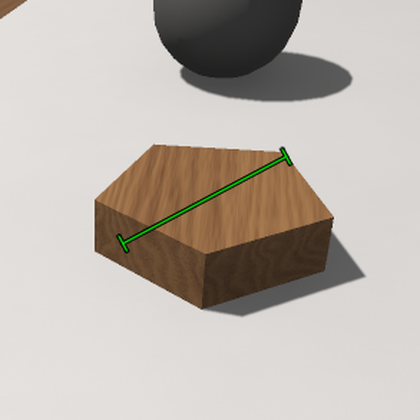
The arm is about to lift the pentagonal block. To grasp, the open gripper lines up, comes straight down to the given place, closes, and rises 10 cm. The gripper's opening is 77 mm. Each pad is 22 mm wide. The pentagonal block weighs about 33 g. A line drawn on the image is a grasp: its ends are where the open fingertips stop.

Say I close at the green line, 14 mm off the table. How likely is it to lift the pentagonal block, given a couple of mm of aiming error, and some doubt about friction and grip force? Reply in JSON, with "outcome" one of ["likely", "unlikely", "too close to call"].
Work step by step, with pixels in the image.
Open fingertips: [122, 243] and [286, 156]
Way in: clear.
The fingers overlap it by 5 mm from their tips.
Width at the pads: 64 mm
Once gripped, the pads press on it head-on.
Weight: about 33 g
Center of mass: [210, 216], 4 mm horizontally from the middle of where it's gripped
The pads can hold that.
Answer: {"outcome": "likely"}
